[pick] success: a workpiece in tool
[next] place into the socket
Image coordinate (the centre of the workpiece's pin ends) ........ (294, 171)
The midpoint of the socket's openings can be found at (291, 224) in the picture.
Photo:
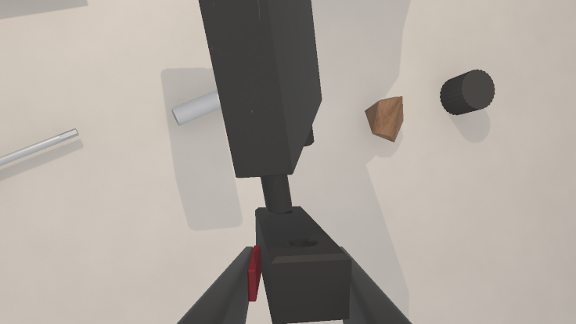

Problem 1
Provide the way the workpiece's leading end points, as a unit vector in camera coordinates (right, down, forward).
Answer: [0.14, 0.89, 0.43]

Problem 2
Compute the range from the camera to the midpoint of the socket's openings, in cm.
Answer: 13.7 cm

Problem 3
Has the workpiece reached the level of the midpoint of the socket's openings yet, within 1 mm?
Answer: no

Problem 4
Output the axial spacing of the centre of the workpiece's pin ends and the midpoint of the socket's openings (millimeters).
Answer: 17.3 mm

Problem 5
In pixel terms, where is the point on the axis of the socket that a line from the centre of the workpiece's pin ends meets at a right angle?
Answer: (290, 169)

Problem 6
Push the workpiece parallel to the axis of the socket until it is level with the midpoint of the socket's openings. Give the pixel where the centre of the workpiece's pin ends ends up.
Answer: (295, 229)

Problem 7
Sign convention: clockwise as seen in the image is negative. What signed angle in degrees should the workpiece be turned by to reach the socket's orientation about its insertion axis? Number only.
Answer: 18

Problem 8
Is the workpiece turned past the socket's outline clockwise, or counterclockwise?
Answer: clockwise

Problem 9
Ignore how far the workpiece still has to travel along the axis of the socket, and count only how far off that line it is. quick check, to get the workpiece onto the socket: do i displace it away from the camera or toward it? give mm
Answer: away from the camera, 7.0 mm

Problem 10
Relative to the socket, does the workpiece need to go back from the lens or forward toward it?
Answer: Back from the lens, 7.0 mm.

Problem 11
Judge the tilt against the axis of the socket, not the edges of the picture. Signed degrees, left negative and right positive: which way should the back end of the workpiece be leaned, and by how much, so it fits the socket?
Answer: +7°

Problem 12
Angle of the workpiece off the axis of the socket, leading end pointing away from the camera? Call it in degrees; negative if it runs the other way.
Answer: 17

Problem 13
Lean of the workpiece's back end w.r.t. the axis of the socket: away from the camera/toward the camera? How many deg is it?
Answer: toward, 17 degrees
